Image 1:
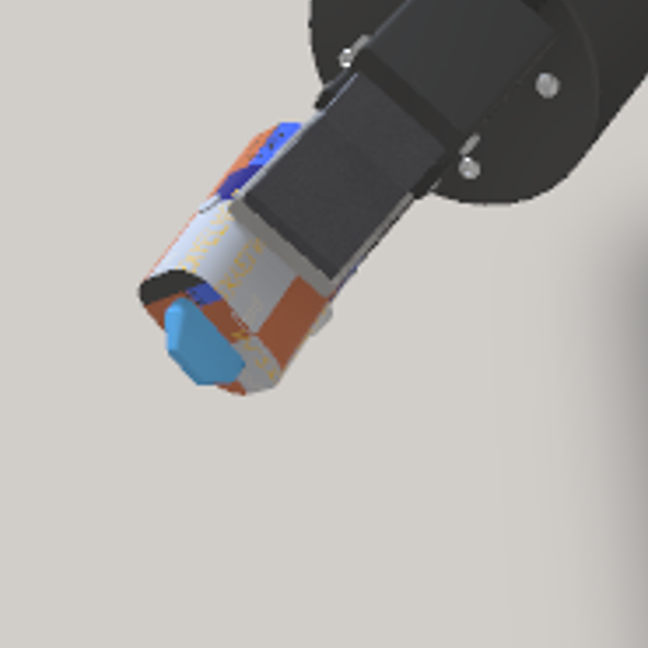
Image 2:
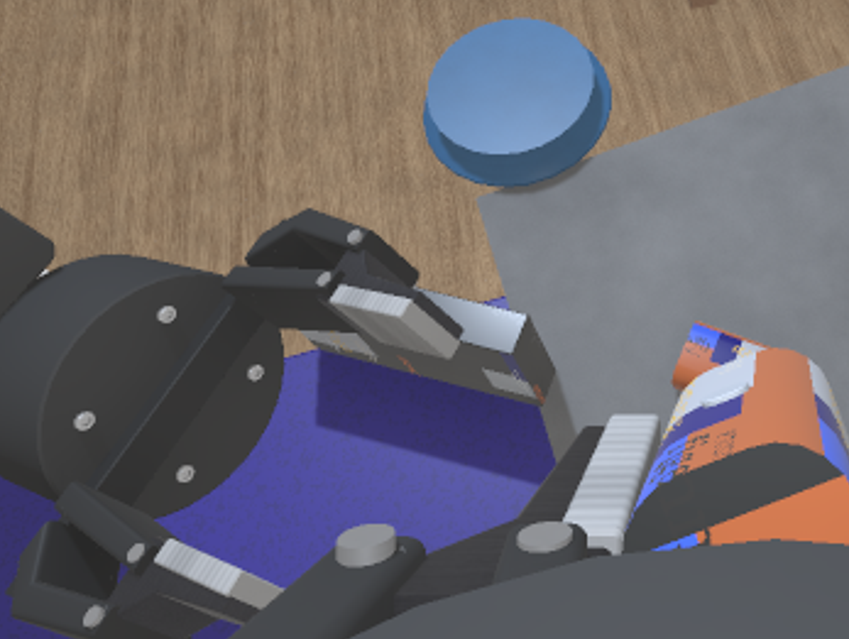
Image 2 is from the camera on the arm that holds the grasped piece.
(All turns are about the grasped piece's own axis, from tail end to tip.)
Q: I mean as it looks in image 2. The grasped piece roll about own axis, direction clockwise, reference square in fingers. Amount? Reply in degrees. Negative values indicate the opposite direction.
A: -20
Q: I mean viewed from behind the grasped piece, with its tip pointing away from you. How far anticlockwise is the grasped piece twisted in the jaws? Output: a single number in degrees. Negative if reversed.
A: 20
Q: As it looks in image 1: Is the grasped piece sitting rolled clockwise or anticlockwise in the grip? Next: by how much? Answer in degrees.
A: clockwise, 20°
